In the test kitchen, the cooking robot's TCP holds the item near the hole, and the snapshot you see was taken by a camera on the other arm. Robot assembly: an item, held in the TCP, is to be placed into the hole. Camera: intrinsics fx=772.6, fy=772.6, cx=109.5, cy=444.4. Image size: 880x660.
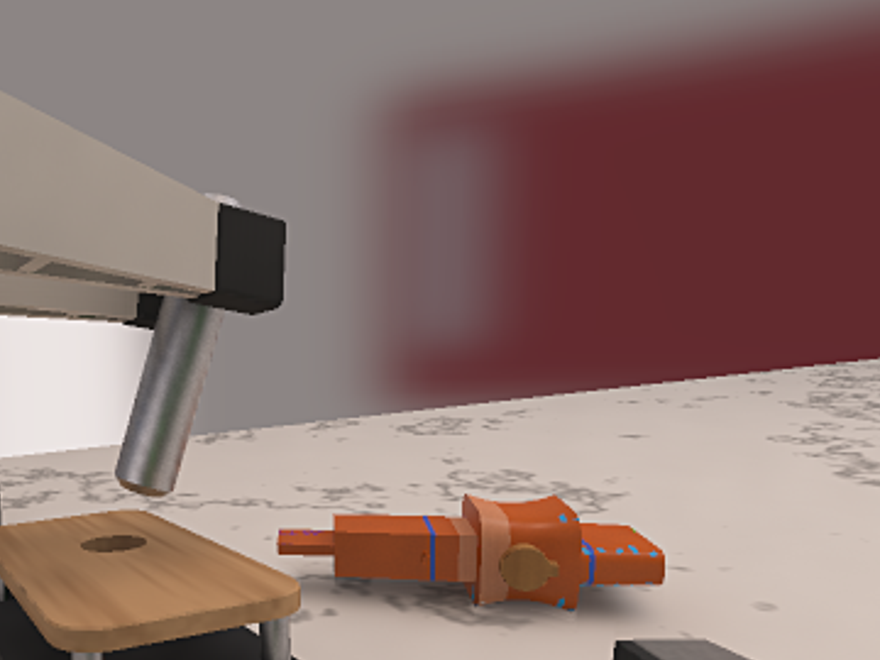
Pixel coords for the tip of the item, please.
(141, 491)

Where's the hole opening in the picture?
(113, 543)

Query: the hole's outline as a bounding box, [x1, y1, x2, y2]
[80, 535, 147, 552]

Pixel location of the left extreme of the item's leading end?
(120, 485)

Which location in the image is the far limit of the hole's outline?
(113, 535)

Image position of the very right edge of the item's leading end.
(161, 496)

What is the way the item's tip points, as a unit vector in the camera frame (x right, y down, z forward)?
[-0.27, 0.96, 0.09]

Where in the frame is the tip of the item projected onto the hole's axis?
(109, 490)

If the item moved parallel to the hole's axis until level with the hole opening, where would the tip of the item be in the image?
(144, 545)

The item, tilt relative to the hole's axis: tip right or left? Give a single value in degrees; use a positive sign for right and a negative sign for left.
-19

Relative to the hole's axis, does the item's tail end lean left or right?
Right
